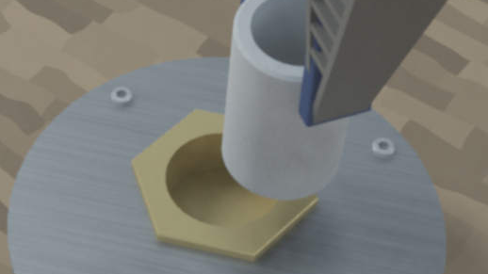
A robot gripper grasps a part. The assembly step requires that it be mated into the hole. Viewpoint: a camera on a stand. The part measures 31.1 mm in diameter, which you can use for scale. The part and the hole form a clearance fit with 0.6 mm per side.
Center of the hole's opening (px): (223, 178)
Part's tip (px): (281, 150)
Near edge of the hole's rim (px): (218, 226)
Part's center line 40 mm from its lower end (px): (295, 54)
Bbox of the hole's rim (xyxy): [165, 133, 282, 226]
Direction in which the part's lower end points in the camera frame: [0.02, 0.64, 0.77]
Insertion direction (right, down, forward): [0.03, 0.68, 0.73]
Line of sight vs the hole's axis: 38 degrees
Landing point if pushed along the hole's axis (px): (276, 190)
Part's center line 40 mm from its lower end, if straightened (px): (293, 47)
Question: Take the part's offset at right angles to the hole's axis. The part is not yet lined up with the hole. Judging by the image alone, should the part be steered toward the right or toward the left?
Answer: Toward the left
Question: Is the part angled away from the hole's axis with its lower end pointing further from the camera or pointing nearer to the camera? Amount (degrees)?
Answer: Further, 3 degrees
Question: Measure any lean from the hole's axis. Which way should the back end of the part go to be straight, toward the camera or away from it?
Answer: Away from the camera, by 3°.
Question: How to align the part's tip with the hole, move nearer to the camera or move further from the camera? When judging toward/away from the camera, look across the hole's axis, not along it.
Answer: Further
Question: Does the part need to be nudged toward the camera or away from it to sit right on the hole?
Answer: Away from it
